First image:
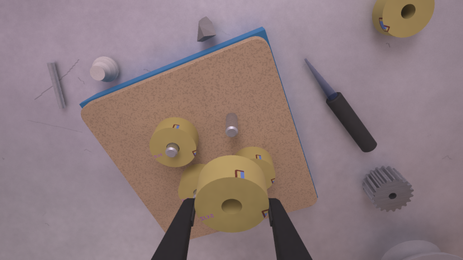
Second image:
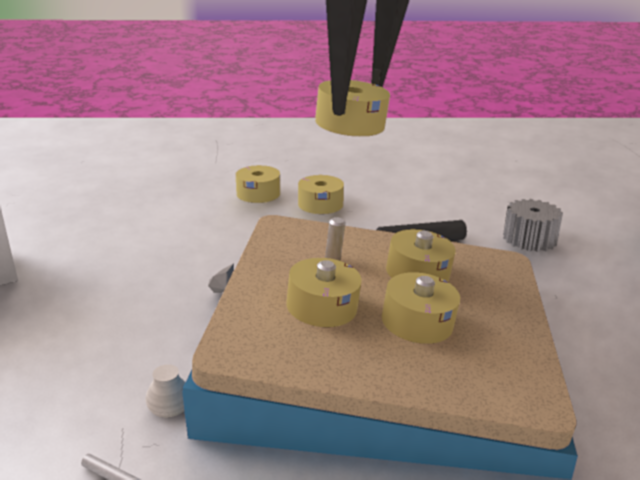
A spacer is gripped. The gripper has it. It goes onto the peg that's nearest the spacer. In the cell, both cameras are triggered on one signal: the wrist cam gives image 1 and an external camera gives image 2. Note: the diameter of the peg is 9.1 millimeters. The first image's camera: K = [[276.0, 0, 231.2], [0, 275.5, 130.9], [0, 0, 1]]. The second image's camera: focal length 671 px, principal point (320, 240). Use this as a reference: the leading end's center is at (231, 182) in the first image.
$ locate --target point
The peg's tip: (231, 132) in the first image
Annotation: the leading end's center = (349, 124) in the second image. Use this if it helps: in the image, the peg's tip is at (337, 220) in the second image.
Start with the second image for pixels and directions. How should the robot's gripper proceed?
It's lined up and straight, so guide it straight on.
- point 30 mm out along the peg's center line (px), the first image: (231, 156)
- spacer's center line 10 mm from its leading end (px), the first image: (231, 195)
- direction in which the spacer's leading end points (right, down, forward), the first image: [0.00, -0.48, 0.88]
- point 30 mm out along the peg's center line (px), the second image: (344, 169)
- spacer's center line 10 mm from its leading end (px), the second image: (352, 105)
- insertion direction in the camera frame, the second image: [-0.10, 0.87, 0.48]
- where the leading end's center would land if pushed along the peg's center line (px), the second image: (337, 220)
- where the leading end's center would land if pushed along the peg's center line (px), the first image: (231, 132)
